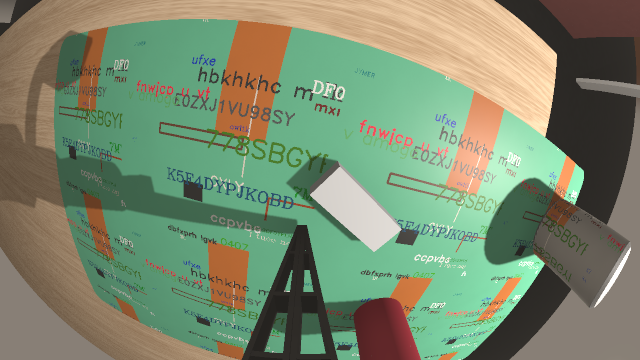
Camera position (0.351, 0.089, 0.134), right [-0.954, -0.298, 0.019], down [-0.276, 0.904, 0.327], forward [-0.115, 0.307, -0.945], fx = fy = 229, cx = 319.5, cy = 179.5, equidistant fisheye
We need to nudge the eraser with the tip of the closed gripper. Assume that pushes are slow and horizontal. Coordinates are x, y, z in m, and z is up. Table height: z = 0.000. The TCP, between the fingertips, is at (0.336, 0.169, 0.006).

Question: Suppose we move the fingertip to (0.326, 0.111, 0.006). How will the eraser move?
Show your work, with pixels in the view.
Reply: The push goes from (302, 232) to (346, 153).
In the view, it goes mostly up.
The center of mass is at (357, 209).
The push's line passes left of the center of mass.
Pushing up, left of the center of mass, turns it clockwise.
Answer: It slides, and turns clockwise by about 45° (seen from above).
